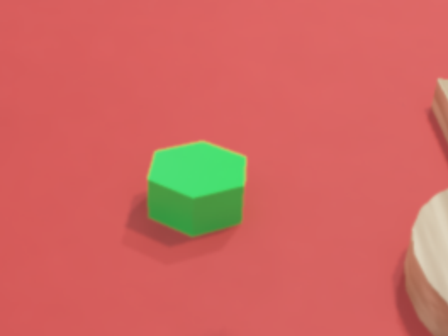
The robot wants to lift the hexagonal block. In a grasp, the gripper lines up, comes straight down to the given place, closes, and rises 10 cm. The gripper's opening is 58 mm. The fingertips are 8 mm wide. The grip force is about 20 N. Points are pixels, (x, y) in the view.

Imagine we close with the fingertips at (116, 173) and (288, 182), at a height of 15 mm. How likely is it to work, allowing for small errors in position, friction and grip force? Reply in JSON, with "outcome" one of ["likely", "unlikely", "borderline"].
{"outcome": "borderline"}
